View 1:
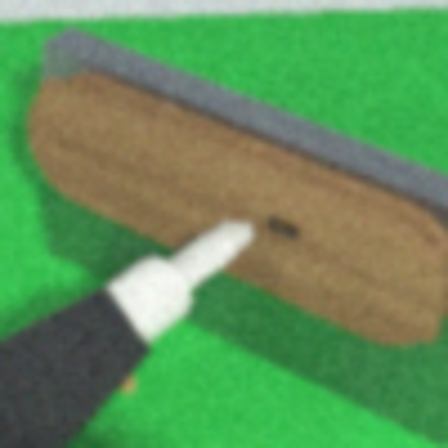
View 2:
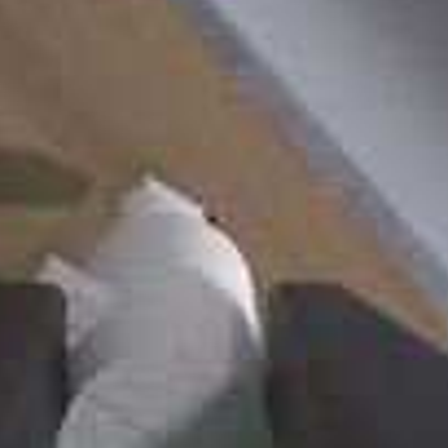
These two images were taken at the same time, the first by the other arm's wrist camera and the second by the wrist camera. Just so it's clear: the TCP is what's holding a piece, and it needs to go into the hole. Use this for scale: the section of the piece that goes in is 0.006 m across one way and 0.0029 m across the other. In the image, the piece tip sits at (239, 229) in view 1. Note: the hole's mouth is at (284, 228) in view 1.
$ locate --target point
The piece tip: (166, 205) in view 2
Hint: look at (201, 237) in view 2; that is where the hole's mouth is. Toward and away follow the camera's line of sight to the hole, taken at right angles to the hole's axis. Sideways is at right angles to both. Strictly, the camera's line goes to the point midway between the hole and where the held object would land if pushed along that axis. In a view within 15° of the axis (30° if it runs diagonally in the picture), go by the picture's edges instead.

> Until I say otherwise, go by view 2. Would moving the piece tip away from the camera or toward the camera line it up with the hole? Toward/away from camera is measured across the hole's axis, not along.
away
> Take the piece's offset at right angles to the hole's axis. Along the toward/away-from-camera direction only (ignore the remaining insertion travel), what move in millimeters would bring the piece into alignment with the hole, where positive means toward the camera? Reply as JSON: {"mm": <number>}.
{"mm": -4.9}
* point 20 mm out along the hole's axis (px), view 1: (222, 276)
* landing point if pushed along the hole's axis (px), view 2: (166, 184)
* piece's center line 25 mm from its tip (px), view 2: (166, 298)
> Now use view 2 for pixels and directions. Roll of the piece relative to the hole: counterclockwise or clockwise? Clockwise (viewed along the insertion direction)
counterclockwise
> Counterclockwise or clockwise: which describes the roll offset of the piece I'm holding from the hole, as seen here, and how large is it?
Counterclockwise, 19°.
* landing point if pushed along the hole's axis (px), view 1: (259, 214)
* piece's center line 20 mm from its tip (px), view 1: (175, 278)
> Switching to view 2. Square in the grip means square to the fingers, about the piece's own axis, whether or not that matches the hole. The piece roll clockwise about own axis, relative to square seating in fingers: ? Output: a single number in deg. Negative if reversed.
31
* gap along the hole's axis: 6.8 mm
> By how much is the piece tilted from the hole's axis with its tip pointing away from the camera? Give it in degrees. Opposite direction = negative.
0
